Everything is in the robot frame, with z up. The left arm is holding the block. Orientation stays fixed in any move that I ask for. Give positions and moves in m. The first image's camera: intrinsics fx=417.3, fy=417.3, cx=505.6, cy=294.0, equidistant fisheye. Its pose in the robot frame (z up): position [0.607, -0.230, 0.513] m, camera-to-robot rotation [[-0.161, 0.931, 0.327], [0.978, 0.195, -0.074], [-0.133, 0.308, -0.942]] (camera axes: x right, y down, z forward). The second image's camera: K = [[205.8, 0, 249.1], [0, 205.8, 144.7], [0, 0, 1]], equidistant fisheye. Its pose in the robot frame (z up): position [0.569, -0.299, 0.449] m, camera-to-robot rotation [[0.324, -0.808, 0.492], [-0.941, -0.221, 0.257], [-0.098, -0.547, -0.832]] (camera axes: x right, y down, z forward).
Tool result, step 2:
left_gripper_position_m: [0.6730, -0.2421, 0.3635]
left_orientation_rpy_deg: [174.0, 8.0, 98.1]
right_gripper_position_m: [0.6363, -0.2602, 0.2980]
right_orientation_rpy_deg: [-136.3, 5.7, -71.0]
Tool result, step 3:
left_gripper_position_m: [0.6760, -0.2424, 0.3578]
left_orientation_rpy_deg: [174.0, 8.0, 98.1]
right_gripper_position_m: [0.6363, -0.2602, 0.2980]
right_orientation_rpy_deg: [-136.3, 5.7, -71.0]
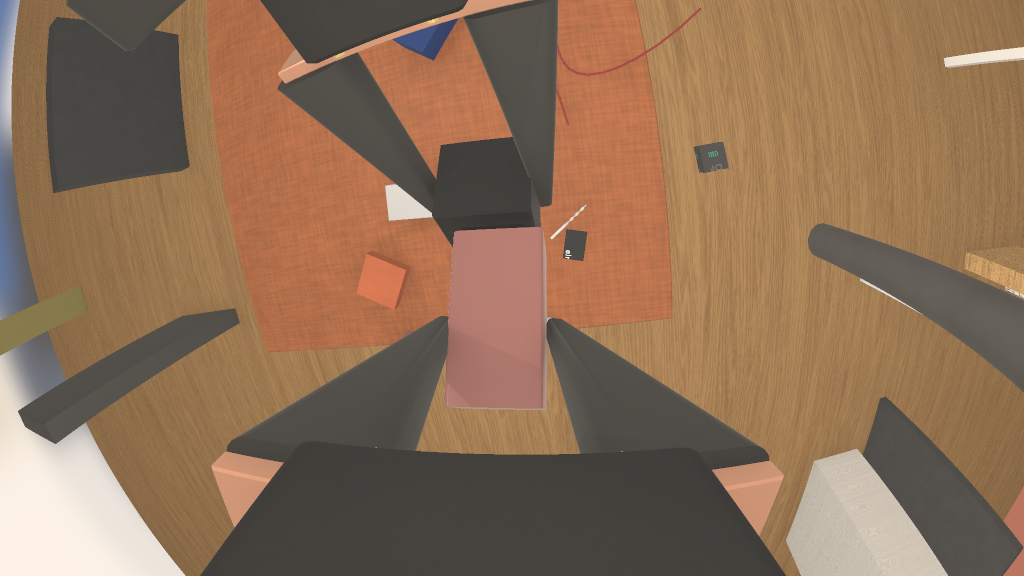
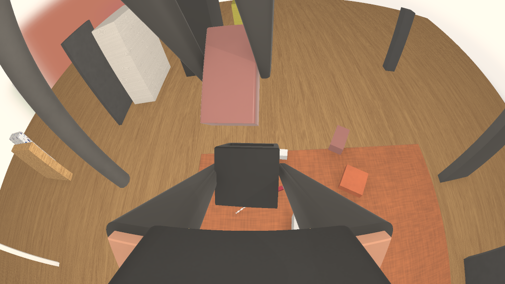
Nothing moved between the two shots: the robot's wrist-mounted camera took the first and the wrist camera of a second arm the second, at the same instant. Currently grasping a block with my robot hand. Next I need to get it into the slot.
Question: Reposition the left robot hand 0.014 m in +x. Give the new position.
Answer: [0.6900, -0.2424, 0.3578]
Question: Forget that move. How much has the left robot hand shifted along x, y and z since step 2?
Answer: [0.0030, -0.0003, -0.0057]
